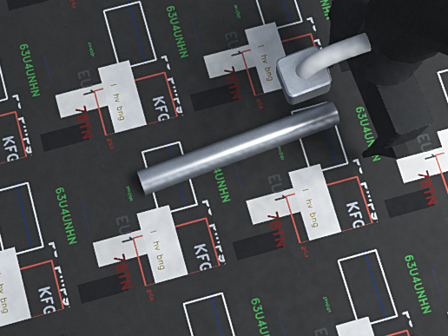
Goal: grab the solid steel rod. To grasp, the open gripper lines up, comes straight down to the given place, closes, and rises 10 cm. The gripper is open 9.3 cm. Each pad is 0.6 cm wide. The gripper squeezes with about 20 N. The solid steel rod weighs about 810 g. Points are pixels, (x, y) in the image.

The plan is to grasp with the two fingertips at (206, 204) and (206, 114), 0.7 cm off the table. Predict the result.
It swings in the fingers, since they grip too far from its center of mass.
